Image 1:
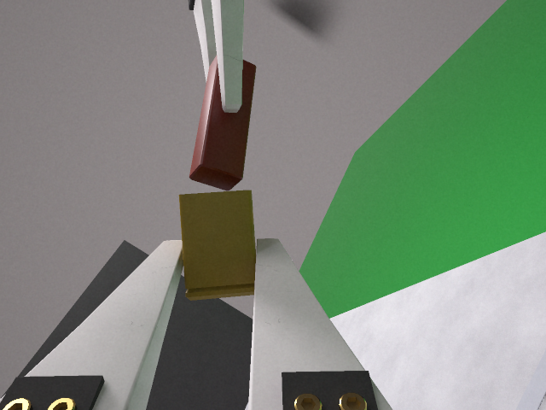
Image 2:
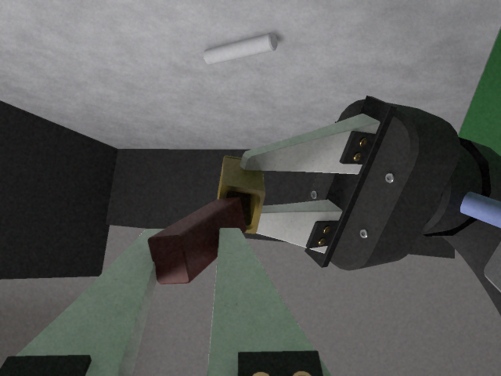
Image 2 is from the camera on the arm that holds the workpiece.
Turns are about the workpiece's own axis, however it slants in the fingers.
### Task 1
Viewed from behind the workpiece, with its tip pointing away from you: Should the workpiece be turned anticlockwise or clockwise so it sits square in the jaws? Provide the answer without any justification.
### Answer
clockwise
